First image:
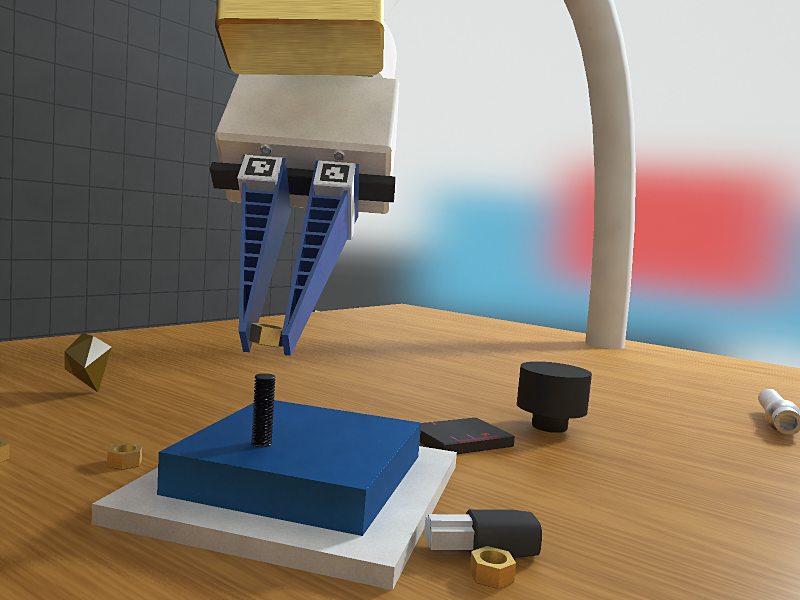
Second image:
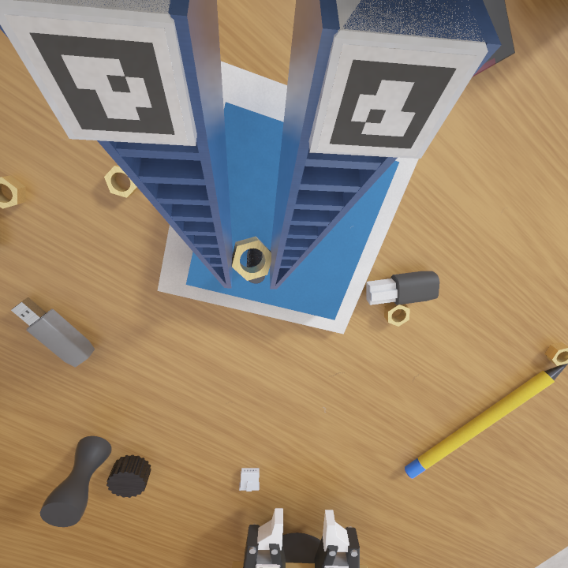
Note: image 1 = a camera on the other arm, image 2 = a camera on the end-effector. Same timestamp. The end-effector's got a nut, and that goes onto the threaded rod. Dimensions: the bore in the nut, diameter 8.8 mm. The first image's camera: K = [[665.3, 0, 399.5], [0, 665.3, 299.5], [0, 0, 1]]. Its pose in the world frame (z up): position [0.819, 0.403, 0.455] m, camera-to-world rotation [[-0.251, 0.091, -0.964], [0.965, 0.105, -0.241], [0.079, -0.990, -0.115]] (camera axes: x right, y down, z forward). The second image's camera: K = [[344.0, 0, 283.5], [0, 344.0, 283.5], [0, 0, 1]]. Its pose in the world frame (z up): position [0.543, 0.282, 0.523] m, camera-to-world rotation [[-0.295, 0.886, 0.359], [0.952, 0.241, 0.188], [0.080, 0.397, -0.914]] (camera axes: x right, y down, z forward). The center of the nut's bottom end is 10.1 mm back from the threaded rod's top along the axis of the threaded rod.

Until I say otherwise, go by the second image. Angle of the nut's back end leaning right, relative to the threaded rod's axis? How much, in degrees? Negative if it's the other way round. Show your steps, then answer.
Leading end at [250, 255]
10 mm back along its center line: [253, 263]
If it were straight, that would be at [250, 265]
The difference has a component of 3.8 px right
At about 3.0 px/mm, that's 3.8 / 3.0 = 1.3 mm
Its back end leans asin(1.3 / 10) = 7° that way, so its leading end points left
Answer: +7
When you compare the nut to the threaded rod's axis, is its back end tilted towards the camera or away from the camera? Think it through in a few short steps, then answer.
If it were straight, the nut would be seen about 19° from end-on
It's seen about 16° from end-on
Its back end leans 19 - 16 = 3° towards the camera, so its leading end points away from the camera
Answer: towards
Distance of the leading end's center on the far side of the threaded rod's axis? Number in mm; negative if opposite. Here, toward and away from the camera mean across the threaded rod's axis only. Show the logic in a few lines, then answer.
The second image: leading end at [250, 255], threaded rod at [255, 275]
The first image: leading end at [267, 343], threaded rod at [265, 375]
Let g be the gap along the axis, d the offset away from the second image's camera, and s the offset to the right in the second image
s ≈ -2.1 mm
In the second image it looks -7.0 mm out along the axis: 0.37 g + 0.93 d + 0.02 s = -7.0
In the first image it looks 12.6 mm out along the axis: 0.97 g - 0.23 d - 0.04 s = 12.6
Solving: g = 10.2 mm, d = -11.5 mm
Answer: -11.5
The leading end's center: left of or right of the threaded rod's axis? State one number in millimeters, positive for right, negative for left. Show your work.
Leading end at [250, 255], threaded rod at [255, 275]
Gap along the axis ≈ 10.1 mm
Pushed straight on, it lands at [250, 247]
Its miss has a component of 5.3 px left
Scale that way ≈ 2.54 px/mm
Offset = 5.3 / 2.54 = 2.1 mm
Answer: -2.1
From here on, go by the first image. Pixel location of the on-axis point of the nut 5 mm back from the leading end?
[269, 330]
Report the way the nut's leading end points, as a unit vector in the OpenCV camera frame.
[-0.20, 0.98, 0.05]
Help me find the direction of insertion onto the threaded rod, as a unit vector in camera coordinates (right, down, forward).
[-0.08, 0.99, 0.11]
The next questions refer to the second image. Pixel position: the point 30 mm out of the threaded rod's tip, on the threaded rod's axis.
[256, 309]
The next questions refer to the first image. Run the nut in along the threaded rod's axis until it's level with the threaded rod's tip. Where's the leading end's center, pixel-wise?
[265, 368]
